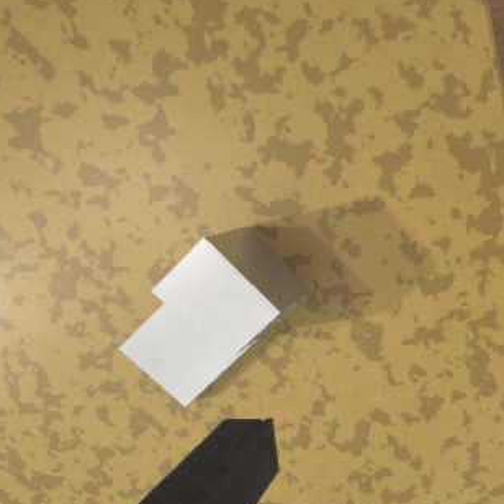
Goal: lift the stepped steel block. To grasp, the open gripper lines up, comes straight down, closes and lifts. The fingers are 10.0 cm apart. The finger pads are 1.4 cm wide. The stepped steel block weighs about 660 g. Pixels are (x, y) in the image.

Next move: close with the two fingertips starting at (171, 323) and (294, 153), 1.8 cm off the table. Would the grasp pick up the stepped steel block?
Yes
